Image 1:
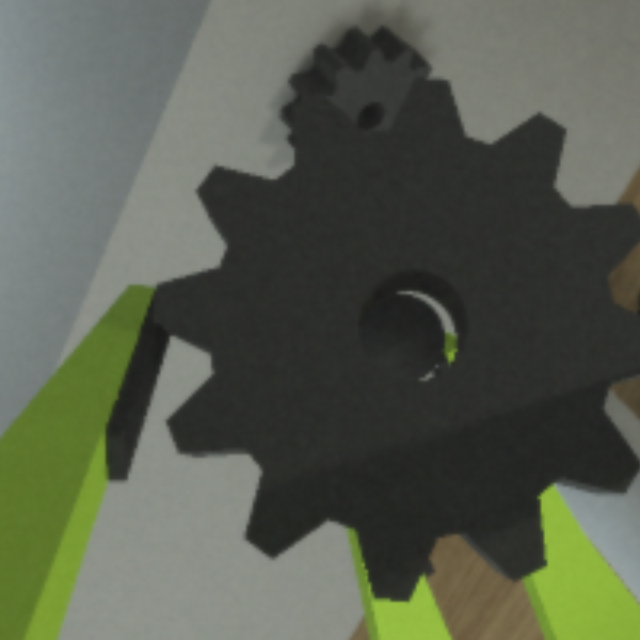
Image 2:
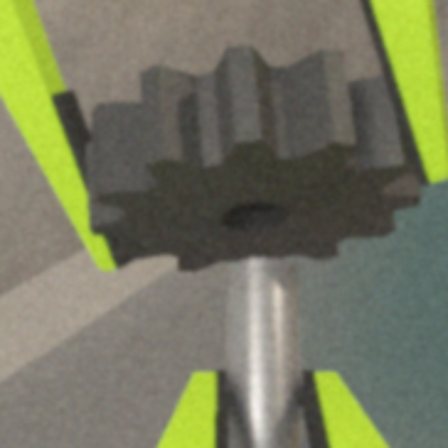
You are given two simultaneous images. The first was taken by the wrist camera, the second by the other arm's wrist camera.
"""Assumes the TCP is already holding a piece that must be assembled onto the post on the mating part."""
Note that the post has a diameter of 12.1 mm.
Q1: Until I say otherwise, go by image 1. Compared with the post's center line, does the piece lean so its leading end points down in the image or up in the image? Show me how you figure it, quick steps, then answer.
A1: Leading end at (406,341)
10 mm back along its center line: (410,331)
If it were straight, that would be at (413,323)
The difference has a component of 7.4 px down in the image
At about 8.53 px/mm, that's 7.4 / 8.53 = 0.9 mm
Its rear end leans asin(0.9 / 10) = 5° that way, so its leading end points up in the image
Final answer: up
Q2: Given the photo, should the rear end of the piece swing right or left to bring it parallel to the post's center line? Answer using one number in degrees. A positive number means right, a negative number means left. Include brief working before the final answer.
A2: Leading end at (406,341)
10 mm back along its center line: (410,331)
If it were straight, that would be at (413,323)
The difference has a component of 3.2 px left
At about 8.57 px/mm, that's 3.2 / 8.57 = 0.4 mm
Its rear end leans asin(0.4 / 10) = 2° that way, so its leading end points right
Final answer: 2
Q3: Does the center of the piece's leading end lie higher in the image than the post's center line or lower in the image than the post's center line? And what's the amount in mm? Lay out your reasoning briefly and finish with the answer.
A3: Leading end at (406,341), post at (400,337)
Gap along the axis ≈ 9.6 mm
Pushed straight on, it lands at (400,355)
Its miss has a component of 18.1 px down in the image
Scale that way ≈ 7.6 px/mm
Offset = 18.1 / 7.6 = 2.4 mm
Final answer: 2.4 mm lower
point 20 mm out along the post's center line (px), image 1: (413,302)
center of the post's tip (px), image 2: (261,271)
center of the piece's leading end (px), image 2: (254,216)
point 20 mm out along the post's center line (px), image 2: (259,170)
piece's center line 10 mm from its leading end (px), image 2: (249,165)
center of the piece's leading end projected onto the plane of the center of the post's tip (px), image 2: (255,266)
